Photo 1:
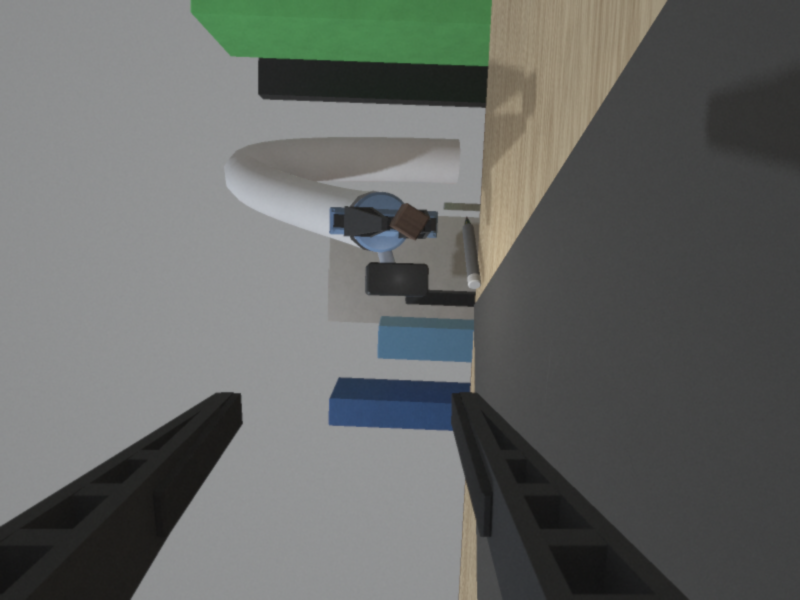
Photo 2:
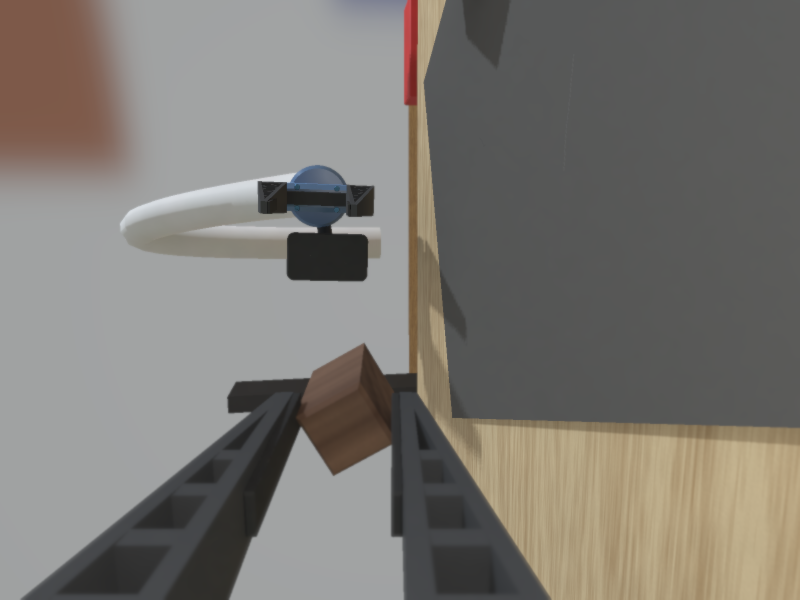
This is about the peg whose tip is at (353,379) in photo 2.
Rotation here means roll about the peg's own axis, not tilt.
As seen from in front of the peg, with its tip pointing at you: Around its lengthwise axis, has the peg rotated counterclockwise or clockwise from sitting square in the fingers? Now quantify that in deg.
Clockwise, 29.6°
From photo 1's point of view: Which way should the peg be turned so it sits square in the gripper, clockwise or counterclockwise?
Counterclockwise
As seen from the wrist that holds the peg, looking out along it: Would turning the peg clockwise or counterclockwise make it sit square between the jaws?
Clockwise
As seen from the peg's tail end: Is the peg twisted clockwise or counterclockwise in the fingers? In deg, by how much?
Counterclockwise, 29.6°
